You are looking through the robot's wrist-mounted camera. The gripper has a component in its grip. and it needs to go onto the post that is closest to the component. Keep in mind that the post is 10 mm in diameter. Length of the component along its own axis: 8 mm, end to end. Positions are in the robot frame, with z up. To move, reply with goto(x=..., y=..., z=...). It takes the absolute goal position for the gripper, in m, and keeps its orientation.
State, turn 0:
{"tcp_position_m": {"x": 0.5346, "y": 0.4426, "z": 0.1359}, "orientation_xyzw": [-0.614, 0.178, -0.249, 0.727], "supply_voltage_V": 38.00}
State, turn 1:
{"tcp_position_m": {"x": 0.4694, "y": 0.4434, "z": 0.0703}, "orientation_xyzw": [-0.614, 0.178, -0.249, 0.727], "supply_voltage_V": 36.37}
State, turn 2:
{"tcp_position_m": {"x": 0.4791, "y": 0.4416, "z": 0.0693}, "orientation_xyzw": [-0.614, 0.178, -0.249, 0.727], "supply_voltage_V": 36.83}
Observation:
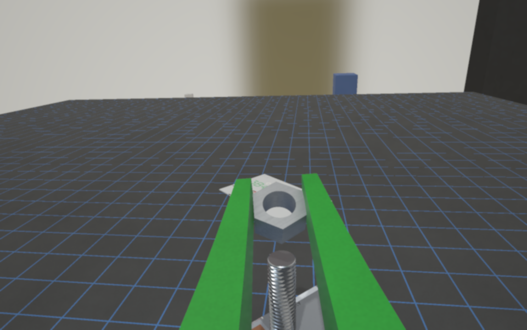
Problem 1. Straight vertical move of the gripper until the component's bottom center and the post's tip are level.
goto(x=0.4791, y=0.4416, z=0.0549)
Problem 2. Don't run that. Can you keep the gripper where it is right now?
goto(x=0.4791, y=0.4416, z=0.0693)
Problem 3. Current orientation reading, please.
[-0.614, 0.178, -0.249, 0.727]
